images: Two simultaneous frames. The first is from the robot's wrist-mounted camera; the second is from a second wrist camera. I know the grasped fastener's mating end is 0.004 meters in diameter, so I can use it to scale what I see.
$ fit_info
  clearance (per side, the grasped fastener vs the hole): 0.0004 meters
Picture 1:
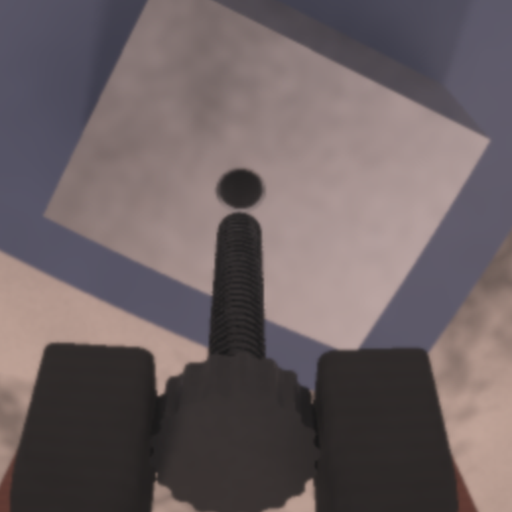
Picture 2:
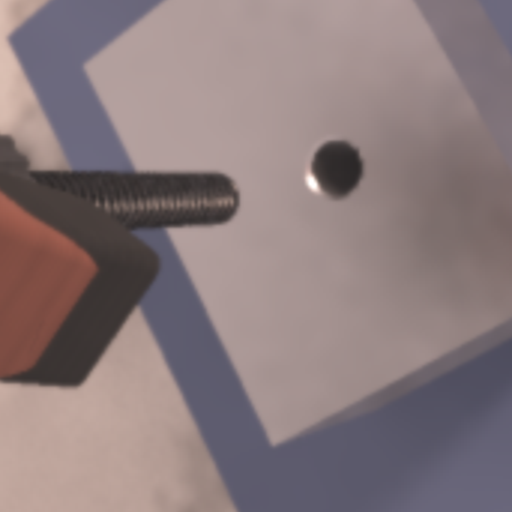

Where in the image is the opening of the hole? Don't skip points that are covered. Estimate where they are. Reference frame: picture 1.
(240, 190)
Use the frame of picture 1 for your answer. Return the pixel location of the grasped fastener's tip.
(239, 231)
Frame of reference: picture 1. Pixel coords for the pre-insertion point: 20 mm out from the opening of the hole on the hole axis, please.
(240, 278)
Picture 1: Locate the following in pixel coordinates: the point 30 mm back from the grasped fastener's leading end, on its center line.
(234, 447)
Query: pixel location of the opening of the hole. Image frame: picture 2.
(334, 167)
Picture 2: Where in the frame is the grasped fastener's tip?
(218, 198)
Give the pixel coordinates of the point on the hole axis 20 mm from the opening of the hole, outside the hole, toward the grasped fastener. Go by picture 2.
(214, 161)
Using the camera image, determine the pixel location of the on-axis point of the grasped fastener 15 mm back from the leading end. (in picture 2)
(98, 201)
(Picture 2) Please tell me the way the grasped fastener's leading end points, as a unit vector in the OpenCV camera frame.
[0.60, -0.17, 0.78]
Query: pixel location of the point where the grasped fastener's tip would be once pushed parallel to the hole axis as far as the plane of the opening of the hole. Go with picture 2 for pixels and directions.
(317, 199)
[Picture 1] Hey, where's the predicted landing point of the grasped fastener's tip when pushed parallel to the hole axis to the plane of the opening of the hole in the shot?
(240, 164)
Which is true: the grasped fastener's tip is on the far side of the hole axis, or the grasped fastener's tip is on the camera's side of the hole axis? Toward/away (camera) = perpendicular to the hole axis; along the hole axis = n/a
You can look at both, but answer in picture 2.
far side
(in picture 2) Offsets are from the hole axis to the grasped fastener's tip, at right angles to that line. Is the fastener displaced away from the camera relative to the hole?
Yes
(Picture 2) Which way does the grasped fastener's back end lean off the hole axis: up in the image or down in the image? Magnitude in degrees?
down, 1 degree
